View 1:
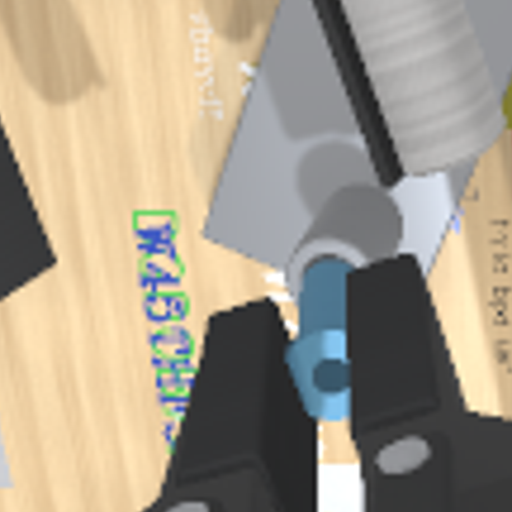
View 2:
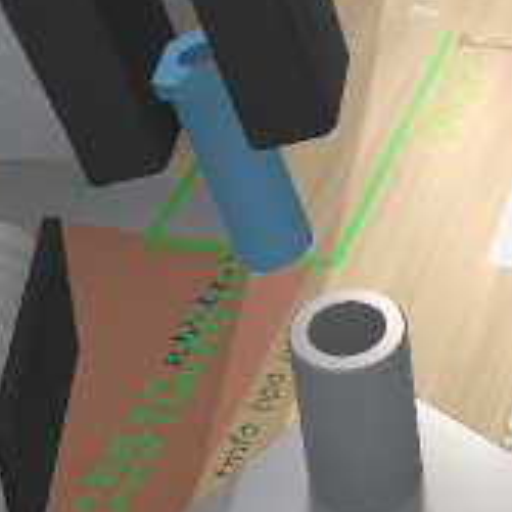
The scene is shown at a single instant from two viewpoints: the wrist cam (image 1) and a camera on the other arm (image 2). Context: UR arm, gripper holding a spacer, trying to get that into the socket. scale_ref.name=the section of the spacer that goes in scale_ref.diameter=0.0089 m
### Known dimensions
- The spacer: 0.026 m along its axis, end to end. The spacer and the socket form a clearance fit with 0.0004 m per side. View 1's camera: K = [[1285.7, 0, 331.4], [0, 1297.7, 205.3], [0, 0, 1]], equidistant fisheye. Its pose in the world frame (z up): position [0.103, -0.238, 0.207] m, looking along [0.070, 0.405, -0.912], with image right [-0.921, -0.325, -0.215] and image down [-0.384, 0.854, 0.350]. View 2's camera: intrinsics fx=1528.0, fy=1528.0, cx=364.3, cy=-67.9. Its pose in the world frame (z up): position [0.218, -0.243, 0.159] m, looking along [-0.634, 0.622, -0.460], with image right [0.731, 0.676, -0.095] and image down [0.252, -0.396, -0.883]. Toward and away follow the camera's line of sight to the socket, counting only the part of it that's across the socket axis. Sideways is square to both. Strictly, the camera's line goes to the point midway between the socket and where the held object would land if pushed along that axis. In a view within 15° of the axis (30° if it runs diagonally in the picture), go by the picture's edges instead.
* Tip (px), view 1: (332, 290)
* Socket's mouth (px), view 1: (330, 283)
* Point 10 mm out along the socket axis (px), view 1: (315, 311)
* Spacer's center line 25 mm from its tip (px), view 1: (332, 373)
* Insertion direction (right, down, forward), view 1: [0.22, -0.35, 0.91]
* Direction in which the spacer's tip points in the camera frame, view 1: [0.00, -0.34, 0.94]
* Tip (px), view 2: (275, 246)
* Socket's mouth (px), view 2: (346, 328)
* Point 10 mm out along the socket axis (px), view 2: (338, 262)
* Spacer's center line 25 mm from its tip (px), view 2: (200, 59)
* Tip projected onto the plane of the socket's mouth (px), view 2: (293, 359)
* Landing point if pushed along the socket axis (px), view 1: (356, 243)
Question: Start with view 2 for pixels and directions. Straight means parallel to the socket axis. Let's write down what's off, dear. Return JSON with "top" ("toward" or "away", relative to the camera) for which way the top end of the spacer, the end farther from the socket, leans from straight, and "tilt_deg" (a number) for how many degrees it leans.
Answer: {"top": "away", "tilt_deg": 5.2}
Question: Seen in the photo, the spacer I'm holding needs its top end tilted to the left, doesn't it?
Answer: No
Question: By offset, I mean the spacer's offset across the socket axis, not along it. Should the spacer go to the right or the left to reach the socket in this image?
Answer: The right
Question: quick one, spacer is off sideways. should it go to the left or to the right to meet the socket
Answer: to the right
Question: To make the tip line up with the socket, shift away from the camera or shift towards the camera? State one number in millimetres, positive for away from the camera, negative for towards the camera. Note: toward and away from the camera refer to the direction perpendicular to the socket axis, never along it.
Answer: +3.9
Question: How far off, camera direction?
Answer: 3.9 mm too close to the camera.
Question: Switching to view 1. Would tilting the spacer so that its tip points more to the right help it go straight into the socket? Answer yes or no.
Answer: yes
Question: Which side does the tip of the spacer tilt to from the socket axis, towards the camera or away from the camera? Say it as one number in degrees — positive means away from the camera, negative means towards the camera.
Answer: +6.6
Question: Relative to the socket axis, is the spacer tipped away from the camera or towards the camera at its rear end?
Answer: Towards
